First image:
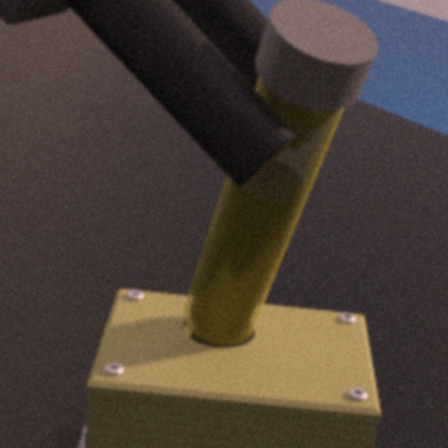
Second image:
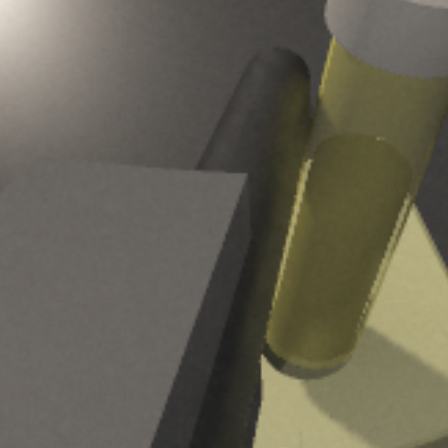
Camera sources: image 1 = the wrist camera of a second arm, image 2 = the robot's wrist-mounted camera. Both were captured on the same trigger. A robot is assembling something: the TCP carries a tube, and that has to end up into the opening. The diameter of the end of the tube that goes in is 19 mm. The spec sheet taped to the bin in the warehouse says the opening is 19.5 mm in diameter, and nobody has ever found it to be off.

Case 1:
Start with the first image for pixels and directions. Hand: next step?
Swing the tube's back end 10° to the left and 18° further from the camera, pivoting on its tip. Move the tube 0.6 mm to the right and 0.7 mm further from the camera. Then push it straight in.
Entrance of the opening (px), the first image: (219, 329)
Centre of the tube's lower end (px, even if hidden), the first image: (217, 319)
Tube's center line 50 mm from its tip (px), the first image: (270, 176)
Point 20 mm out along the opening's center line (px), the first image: (226, 261)
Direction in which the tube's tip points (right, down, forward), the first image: [-0.29, 0.67, 0.69]
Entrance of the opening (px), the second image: (307, 335)
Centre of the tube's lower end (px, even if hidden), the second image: (310, 332)
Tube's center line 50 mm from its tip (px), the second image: (363, 163)
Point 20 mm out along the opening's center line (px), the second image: (299, 302)
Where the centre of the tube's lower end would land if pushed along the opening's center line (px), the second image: (311, 337)
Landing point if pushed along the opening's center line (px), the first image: (216, 330)
